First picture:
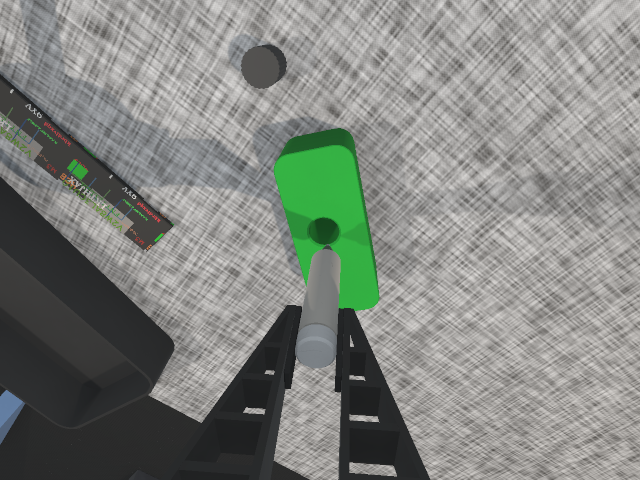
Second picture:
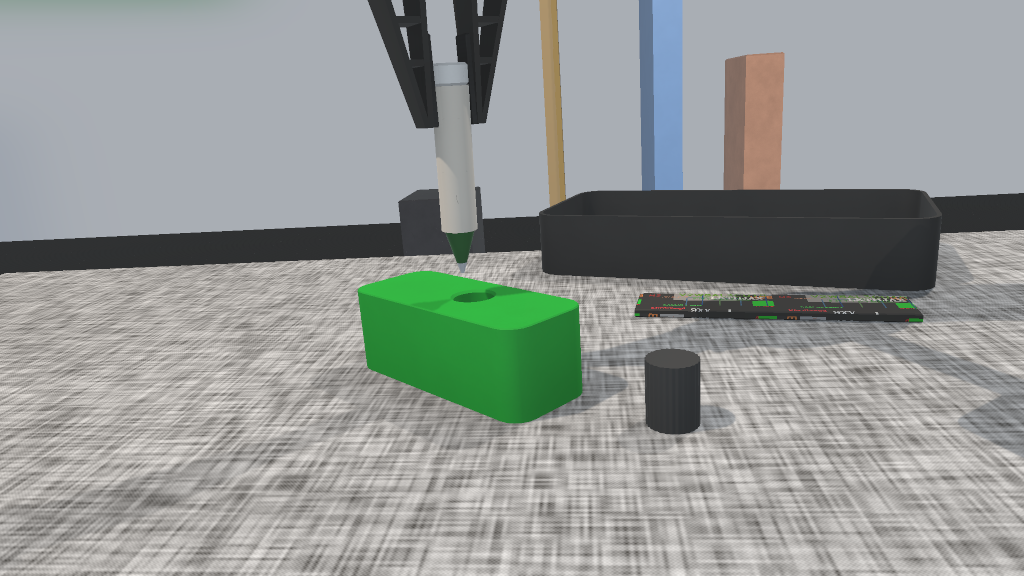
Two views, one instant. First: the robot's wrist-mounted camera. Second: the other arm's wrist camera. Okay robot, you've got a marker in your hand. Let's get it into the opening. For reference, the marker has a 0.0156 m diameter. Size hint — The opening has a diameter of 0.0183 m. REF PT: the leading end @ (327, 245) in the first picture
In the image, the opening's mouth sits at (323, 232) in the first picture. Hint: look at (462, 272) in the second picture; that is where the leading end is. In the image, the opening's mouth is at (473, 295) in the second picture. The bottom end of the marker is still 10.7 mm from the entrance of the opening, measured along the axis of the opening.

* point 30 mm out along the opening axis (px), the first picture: (320, 258)
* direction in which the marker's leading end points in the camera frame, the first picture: [0.07, -0.45, 0.89]
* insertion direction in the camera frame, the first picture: [0.07, -0.48, 0.87]
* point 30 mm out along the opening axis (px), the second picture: (467, 229)
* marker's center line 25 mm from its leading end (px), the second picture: (458, 217)
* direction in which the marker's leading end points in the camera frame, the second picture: [0.04, 0.95, 0.29]
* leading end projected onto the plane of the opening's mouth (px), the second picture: (464, 295)
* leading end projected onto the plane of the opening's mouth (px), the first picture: (328, 236)
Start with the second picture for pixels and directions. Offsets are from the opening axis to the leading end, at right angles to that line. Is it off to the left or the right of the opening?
left
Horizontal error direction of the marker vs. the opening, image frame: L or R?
L
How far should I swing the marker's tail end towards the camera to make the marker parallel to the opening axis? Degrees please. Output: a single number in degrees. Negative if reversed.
-2
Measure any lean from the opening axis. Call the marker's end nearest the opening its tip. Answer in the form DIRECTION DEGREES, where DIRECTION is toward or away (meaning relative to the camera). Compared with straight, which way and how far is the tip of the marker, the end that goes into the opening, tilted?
away 2
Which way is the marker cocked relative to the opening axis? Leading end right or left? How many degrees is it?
1° left
